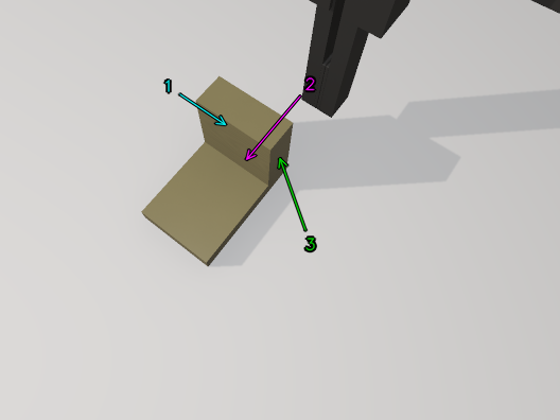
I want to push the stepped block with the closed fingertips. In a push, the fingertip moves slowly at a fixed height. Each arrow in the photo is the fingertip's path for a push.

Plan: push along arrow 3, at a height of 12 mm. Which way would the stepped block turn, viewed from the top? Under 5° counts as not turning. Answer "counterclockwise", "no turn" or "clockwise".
counterclockwise

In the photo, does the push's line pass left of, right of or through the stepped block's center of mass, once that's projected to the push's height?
Right of it

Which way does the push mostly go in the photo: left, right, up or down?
up

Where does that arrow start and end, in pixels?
From (305, 230) to (280, 158)
